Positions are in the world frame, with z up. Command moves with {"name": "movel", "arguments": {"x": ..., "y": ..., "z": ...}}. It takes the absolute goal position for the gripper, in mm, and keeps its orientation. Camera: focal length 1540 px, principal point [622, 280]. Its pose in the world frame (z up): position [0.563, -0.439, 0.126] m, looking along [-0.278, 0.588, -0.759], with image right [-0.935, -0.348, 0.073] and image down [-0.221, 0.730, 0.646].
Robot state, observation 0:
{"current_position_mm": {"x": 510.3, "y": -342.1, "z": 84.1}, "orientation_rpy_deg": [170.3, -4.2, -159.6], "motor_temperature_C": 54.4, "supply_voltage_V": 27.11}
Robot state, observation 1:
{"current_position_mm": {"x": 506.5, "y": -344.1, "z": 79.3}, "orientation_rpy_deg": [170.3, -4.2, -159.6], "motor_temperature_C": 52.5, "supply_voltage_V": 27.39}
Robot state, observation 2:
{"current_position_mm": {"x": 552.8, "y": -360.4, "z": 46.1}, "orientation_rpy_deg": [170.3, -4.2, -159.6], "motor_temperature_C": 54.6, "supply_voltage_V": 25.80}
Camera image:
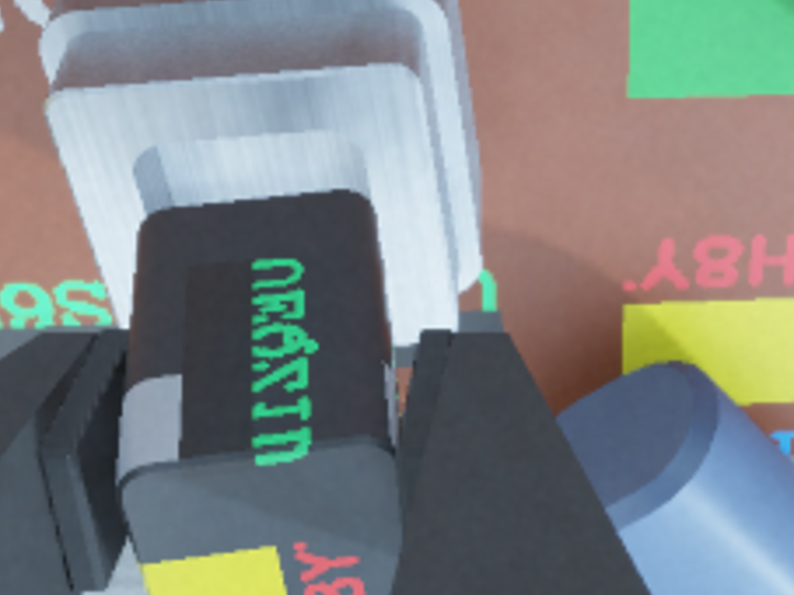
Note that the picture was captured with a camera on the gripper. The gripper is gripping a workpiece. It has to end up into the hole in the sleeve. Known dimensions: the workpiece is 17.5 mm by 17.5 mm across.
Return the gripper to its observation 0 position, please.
{"name": "movel", "arguments": {"x": 510.3, "y": -342.1, "z": 84.1}}

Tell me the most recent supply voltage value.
25.80 V

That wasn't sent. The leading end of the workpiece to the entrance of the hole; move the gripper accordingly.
{"name": "movel", "arguments": {"x": 553.7, "y": -357.3, "z": 35.6}}
